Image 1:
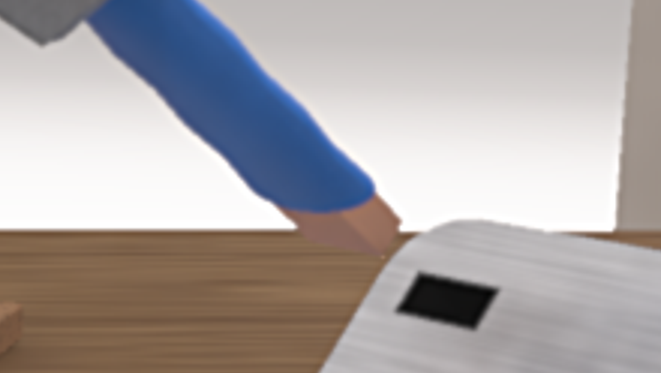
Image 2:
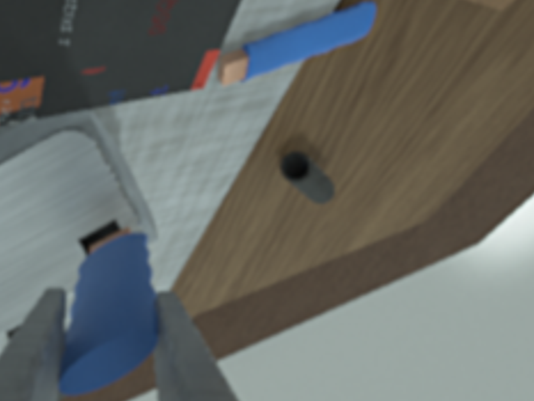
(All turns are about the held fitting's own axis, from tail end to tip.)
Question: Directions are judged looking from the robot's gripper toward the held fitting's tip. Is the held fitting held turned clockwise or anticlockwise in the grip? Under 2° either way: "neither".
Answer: Anticlockwise
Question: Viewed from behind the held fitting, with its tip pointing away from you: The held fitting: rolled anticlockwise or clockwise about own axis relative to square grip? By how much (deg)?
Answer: Anticlockwise, 30°
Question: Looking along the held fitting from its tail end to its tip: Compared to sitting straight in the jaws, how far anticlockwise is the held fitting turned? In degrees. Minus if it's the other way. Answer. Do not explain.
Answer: 30
